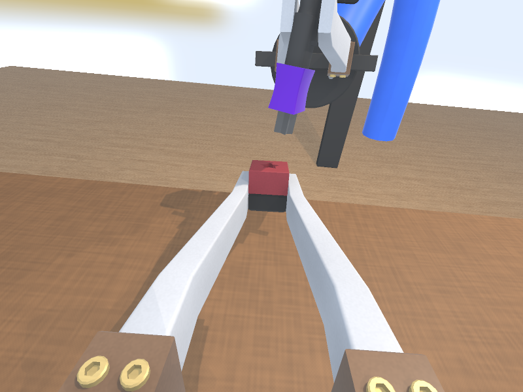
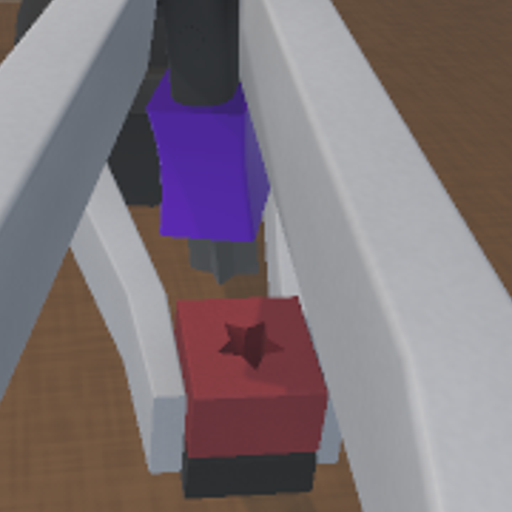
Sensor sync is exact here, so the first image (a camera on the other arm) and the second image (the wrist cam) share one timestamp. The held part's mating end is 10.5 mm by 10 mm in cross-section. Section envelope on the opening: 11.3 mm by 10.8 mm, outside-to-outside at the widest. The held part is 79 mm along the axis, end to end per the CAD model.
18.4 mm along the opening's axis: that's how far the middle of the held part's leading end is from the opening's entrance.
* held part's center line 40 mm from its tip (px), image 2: [206, 23]
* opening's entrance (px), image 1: [269, 165]
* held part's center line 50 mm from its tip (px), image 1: [307, 21]
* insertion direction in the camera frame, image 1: [-0.04, 0.92, 0.39]
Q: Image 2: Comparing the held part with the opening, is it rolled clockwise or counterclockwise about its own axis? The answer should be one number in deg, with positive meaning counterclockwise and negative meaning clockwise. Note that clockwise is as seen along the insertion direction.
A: -21
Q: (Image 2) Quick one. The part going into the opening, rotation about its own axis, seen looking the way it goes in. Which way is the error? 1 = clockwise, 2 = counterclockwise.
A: 1
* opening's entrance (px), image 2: [249, 343]
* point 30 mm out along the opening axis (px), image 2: [269, 192]
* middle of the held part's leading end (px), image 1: [282, 132]
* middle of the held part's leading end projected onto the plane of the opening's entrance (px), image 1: [279, 165]
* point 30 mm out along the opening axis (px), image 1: [272, 109]
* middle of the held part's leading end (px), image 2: [226, 264]
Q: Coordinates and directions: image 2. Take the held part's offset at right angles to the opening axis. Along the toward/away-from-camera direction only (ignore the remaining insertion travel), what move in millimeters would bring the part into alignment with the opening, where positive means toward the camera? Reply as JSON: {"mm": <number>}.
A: {"mm": -4}
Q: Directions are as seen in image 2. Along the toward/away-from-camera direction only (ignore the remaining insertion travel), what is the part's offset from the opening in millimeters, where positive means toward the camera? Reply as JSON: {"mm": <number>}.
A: {"mm": 4}
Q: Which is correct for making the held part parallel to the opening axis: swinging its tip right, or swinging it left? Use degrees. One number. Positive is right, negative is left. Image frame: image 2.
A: -9
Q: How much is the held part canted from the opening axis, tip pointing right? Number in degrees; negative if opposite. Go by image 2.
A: 9
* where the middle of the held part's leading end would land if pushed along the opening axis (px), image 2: [216, 355]
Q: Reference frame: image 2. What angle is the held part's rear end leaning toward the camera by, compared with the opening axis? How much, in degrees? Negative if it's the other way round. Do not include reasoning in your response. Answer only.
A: -3
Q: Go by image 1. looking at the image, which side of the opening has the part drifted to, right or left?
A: right
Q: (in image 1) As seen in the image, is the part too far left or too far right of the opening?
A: Too far right
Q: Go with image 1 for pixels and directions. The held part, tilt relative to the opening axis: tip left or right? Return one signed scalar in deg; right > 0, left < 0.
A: -8
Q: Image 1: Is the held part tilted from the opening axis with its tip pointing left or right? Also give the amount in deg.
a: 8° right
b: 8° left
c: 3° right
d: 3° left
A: b
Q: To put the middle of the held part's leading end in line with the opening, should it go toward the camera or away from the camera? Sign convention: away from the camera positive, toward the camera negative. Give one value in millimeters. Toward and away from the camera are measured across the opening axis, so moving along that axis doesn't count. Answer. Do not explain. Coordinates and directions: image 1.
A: -2
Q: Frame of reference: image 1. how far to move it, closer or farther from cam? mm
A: closer, 2 mm
